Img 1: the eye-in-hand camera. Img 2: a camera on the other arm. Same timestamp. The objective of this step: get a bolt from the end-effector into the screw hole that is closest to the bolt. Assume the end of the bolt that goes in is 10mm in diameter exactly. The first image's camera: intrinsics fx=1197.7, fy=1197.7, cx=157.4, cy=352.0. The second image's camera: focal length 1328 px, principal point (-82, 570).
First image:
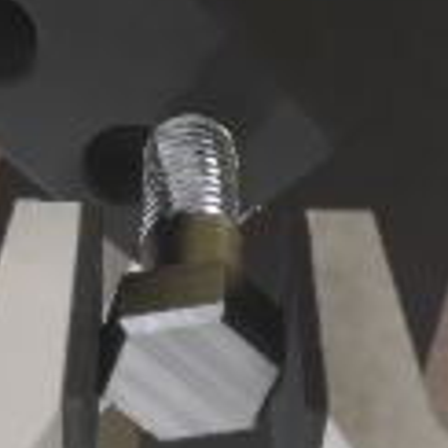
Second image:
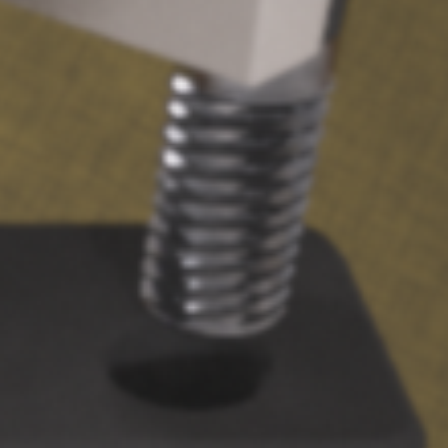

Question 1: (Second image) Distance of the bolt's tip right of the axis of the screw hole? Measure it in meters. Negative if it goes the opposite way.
0.001

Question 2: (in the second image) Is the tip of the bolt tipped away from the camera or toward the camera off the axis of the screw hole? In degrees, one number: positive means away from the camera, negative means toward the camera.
0

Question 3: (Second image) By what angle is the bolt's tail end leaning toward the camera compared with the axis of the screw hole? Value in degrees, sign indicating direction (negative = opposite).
0

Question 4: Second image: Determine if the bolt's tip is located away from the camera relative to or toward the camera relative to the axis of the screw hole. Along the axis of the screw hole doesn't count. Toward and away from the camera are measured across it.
away

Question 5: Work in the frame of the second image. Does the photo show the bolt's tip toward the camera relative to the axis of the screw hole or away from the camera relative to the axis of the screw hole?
away
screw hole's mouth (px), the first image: (130, 165)
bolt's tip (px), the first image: (190, 150)
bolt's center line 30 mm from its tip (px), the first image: (190, 343)
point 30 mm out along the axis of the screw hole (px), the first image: (118, 357)
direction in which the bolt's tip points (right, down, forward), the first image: [0.02, -0.70, 0.71]
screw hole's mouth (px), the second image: (184, 358)
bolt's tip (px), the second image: (211, 302)
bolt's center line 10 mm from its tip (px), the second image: (235, 166)
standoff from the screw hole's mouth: 0.000 m
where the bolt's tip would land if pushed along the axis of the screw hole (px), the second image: (211, 306)
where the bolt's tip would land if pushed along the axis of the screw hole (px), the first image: (190, 149)
